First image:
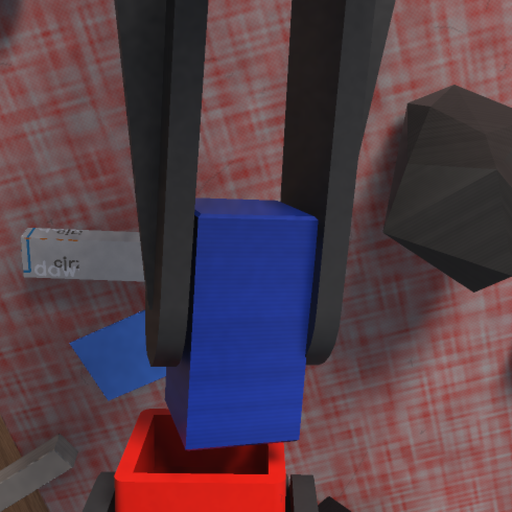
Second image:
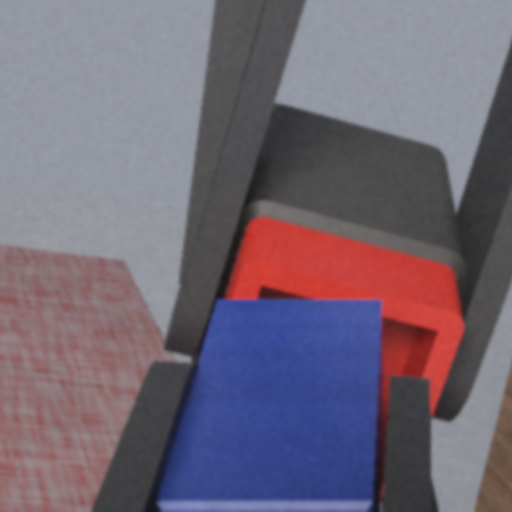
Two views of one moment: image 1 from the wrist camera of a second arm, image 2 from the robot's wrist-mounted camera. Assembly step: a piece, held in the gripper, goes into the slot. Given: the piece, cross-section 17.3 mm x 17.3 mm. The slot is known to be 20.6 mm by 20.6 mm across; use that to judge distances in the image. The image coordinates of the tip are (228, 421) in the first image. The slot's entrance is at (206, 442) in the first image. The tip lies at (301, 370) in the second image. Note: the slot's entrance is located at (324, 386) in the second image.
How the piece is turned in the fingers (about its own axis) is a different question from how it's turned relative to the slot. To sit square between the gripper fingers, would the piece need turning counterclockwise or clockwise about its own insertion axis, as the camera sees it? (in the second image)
Clockwise
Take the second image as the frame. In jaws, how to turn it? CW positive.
+4°
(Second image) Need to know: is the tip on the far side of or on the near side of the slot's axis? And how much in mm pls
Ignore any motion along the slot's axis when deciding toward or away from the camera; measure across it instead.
5.8 mm to the near side
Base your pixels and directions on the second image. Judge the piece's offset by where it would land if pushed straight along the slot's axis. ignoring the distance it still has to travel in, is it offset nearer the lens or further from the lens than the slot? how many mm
nearer the lens, 5.8 mm
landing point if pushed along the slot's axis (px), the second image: (303, 340)
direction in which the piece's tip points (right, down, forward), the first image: [-0.07, 0.98, 0.18]
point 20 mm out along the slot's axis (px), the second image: (321, 502)
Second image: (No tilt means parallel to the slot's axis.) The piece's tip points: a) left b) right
b
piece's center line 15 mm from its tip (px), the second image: (289, 454)
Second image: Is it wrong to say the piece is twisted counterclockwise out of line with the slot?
No
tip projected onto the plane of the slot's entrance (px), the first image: (228, 457)
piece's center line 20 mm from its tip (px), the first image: (236, 298)
